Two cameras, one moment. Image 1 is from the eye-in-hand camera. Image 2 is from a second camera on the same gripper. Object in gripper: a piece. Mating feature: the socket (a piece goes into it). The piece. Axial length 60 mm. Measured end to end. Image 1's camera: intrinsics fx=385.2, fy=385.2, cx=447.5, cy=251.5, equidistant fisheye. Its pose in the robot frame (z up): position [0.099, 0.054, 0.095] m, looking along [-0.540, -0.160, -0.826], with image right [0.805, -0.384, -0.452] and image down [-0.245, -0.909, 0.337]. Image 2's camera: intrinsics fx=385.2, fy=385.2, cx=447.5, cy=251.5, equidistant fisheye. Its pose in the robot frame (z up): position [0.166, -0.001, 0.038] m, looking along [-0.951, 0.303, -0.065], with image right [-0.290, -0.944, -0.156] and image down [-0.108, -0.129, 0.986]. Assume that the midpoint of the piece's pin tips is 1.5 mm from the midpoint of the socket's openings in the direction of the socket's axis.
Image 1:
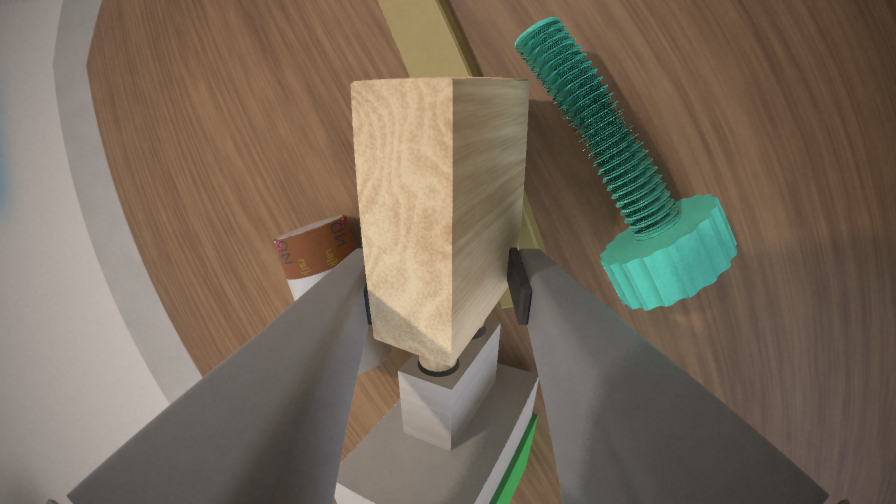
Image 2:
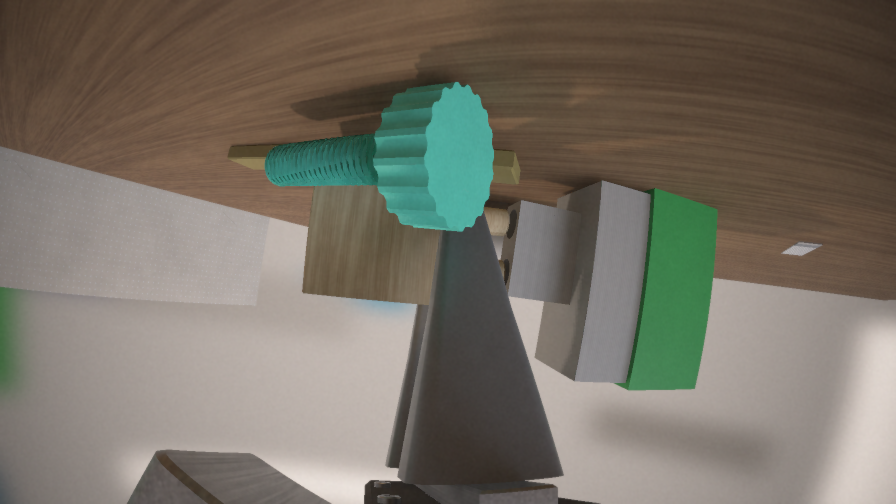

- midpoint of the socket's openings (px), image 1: [454, 345]
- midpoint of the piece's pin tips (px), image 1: [453, 340]
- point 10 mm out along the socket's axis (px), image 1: [454, 310]
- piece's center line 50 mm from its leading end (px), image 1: [455, 127]
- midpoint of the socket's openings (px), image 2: [508, 248]
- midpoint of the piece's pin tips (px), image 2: [503, 248]
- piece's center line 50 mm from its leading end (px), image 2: [344, 231]
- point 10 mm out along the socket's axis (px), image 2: [478, 243]
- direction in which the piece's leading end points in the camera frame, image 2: [0.98, 0.10, 0.17]
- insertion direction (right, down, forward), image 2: [0.98, 0.16, 0.14]
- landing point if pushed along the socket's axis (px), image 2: [508, 249]
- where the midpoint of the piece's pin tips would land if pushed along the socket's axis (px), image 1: [453, 345]
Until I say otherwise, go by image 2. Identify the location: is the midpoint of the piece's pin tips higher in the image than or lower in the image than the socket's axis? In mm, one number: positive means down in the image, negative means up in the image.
0.1
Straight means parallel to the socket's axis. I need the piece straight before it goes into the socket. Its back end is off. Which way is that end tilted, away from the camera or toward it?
Toward the camera.
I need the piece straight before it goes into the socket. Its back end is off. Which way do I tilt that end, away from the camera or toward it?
Away from the camera.
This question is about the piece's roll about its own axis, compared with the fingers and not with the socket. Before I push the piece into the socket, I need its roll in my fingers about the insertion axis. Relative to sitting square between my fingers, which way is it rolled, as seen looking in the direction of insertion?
Clockwise
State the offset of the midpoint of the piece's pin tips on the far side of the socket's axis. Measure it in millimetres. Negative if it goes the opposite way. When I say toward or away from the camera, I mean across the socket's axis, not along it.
0.0
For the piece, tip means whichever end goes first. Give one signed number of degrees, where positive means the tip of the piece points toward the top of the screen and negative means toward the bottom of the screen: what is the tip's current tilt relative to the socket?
4
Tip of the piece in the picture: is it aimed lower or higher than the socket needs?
higher
